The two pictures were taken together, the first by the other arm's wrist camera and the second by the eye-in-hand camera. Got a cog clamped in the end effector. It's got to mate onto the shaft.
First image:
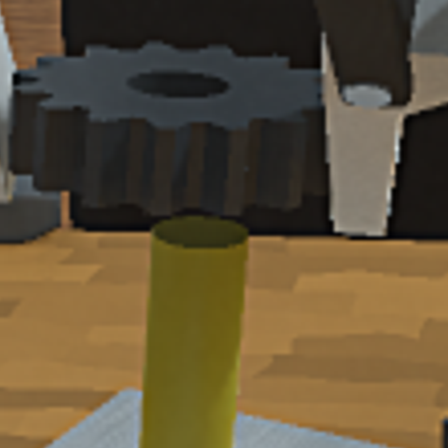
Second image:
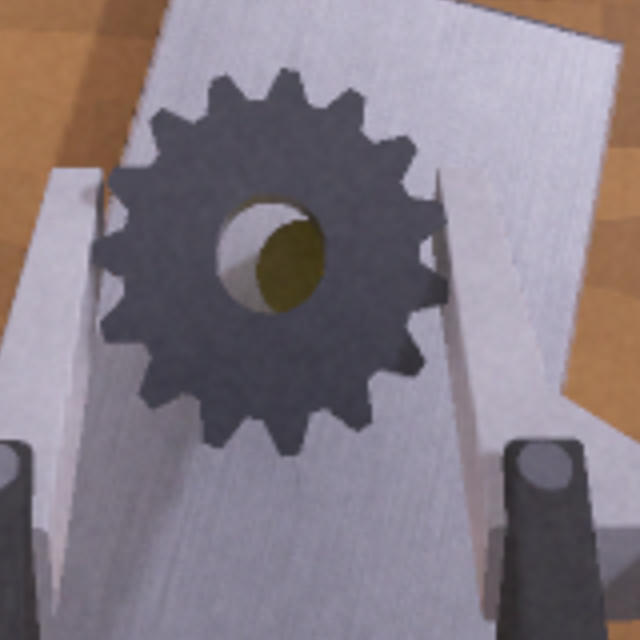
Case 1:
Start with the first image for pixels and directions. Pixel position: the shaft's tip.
(200, 232)
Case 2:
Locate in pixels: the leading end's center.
(171, 167)
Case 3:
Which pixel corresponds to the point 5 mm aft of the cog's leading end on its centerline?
(175, 124)
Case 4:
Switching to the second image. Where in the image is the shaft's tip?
(304, 270)
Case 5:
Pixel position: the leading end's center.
(270, 259)
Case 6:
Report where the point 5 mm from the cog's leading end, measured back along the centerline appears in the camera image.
(270, 255)
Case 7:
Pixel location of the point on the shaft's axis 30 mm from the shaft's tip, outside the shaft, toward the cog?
(311, 264)
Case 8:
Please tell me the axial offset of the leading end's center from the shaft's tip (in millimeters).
7
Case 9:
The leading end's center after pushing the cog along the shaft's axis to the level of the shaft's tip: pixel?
(270, 260)
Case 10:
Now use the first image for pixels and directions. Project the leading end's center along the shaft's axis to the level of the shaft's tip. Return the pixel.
(167, 226)
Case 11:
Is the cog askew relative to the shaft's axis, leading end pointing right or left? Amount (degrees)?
1 deg left
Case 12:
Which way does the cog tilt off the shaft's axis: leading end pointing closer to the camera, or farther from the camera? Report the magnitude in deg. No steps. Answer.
2 deg closer
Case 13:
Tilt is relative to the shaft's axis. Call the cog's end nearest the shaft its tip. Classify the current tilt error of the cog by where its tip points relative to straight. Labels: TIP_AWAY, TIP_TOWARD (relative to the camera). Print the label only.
TIP_TOWARD
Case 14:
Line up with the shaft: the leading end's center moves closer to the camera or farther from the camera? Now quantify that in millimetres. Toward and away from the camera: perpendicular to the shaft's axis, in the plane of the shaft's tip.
2 mm closer
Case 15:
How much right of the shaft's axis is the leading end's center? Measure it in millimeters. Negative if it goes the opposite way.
-4
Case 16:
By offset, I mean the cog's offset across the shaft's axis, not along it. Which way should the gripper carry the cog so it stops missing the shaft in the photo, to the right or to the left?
It should carry it to the right.
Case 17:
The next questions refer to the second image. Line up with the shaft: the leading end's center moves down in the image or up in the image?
down
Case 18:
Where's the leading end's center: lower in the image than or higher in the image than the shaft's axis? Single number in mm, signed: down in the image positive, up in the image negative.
-1
